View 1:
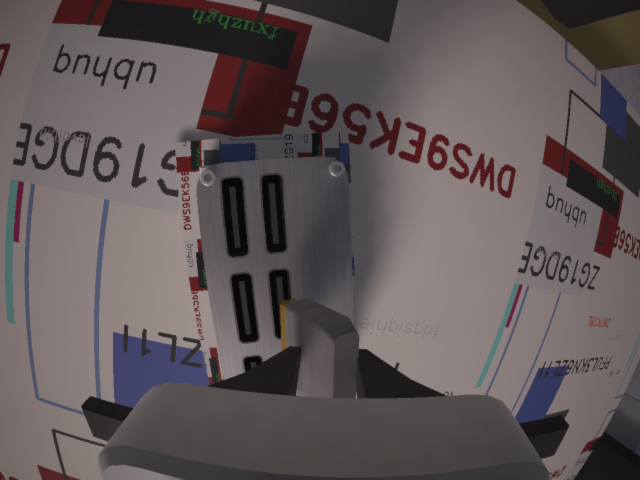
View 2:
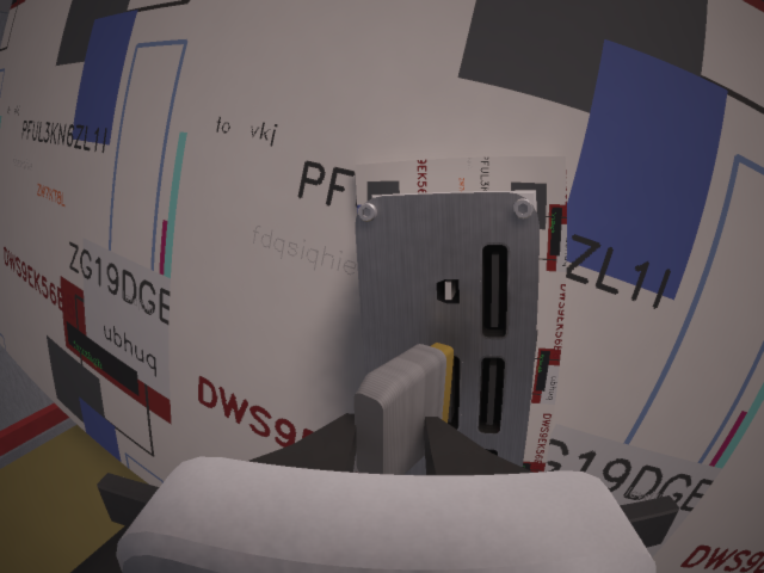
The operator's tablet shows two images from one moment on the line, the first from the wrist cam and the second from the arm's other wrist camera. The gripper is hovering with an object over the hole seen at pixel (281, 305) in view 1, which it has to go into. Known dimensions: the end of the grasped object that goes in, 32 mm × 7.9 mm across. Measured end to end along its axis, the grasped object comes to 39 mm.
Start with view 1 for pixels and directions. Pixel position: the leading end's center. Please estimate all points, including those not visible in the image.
(289, 335)

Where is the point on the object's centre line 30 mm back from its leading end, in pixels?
(330, 363)

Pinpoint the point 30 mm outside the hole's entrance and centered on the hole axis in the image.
(292, 334)

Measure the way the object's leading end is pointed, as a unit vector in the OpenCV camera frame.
[-0.56, -0.11, 0.82]

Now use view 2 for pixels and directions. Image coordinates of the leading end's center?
(441, 385)

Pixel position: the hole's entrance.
(448, 394)

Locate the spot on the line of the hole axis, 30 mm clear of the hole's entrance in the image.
(432, 438)

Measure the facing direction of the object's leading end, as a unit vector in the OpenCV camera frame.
[0.62, -0.22, 0.75]

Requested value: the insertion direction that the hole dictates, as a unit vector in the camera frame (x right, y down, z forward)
[0.31, -0.23, 0.92]

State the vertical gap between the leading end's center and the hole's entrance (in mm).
11.5 mm

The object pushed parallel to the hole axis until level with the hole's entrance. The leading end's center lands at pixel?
(446, 371)

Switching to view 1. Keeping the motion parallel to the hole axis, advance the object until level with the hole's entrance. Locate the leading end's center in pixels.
(285, 324)

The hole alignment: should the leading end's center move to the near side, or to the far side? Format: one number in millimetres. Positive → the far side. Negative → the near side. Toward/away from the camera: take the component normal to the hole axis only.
-9.6

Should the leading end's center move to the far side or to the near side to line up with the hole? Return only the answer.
near side

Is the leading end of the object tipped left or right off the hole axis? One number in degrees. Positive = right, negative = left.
-20

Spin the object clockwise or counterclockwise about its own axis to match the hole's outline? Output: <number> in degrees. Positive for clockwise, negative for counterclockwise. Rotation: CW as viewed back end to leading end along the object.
-5

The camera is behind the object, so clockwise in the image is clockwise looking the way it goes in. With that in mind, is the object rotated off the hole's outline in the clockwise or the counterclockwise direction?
It's rotated off in the clockwise direction.

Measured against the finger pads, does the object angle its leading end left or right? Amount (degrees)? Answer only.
left, 36°

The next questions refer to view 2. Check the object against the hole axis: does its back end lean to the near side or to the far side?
far side

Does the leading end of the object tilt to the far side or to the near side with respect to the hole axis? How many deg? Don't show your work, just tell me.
near side, 7°
